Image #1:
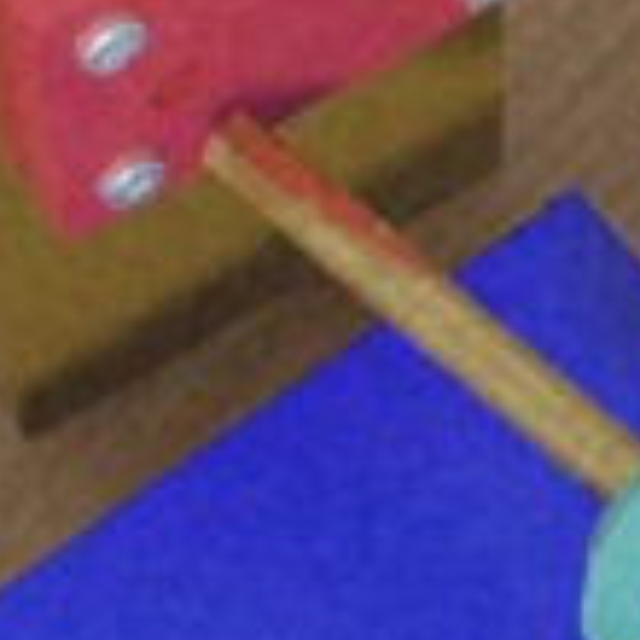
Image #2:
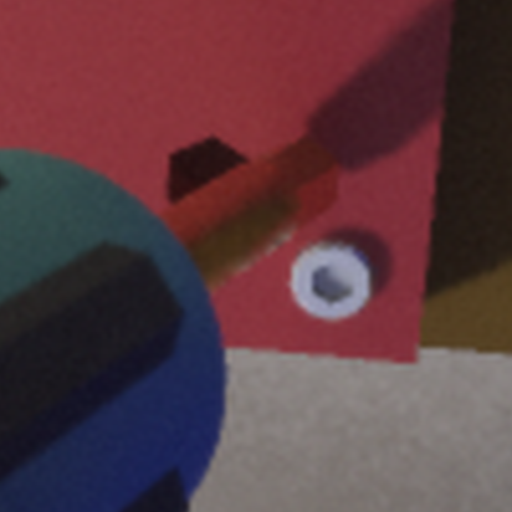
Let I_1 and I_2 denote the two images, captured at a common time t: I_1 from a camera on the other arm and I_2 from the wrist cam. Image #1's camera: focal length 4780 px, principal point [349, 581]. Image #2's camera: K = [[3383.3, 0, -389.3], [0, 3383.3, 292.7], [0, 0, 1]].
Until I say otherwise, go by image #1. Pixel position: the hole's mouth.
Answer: [183, 83]
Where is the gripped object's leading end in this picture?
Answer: [228, 138]
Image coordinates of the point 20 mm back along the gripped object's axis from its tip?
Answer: [401, 286]
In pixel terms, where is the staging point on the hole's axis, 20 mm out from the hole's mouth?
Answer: [330, 291]
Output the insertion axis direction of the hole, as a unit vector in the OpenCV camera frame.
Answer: [-0.53, -0.77, 0.35]
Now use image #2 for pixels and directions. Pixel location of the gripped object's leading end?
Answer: [303, 176]
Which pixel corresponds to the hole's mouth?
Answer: [209, 180]
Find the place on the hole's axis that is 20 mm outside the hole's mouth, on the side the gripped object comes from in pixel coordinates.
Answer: [188, 301]
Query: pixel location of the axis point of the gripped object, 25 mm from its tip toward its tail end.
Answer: [179, 256]
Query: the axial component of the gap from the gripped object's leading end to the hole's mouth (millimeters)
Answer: 2.8
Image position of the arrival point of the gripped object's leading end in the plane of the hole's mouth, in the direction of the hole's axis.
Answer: [304, 160]
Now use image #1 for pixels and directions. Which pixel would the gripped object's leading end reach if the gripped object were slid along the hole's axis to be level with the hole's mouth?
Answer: [208, 110]
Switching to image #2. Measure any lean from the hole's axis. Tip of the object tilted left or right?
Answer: Right
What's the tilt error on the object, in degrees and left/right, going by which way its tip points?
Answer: 14° right
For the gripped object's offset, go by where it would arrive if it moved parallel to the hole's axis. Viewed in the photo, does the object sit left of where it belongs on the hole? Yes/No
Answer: No
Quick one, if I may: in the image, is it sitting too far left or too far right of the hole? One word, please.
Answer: right
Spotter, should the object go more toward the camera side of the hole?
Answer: No
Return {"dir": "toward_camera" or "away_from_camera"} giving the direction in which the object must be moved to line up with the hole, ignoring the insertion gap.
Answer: {"dir": "away_from_camera"}
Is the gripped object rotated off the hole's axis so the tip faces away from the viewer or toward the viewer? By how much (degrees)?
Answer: 8 degrees away
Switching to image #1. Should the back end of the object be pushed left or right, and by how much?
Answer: Left, 11°
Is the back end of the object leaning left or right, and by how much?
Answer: Right, 11°
